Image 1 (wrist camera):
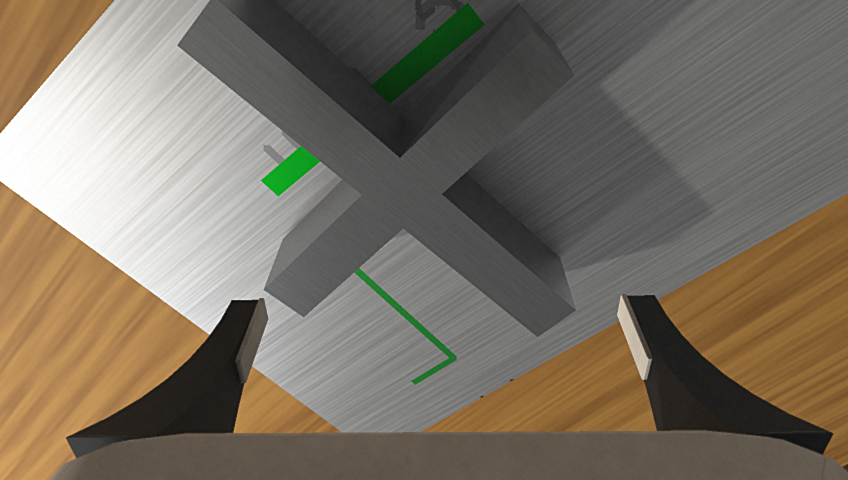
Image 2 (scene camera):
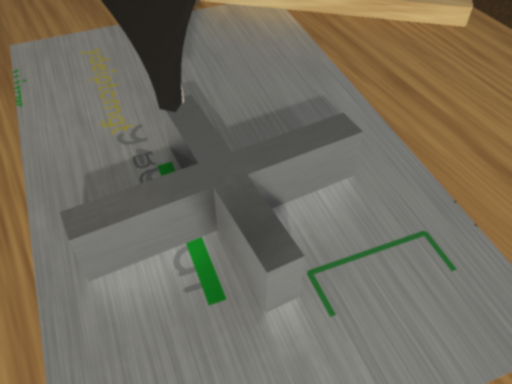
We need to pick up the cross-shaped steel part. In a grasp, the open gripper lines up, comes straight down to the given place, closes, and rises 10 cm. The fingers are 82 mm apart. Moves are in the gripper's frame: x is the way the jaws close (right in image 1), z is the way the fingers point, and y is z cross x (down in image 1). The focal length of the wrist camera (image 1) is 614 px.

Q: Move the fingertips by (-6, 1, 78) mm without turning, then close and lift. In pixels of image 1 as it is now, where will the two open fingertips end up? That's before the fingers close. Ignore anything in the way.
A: (302, 166) and (542, 162)

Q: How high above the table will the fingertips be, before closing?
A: 17 mm

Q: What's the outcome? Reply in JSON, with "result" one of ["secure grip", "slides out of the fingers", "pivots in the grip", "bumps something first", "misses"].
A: {"result": "secure grip"}
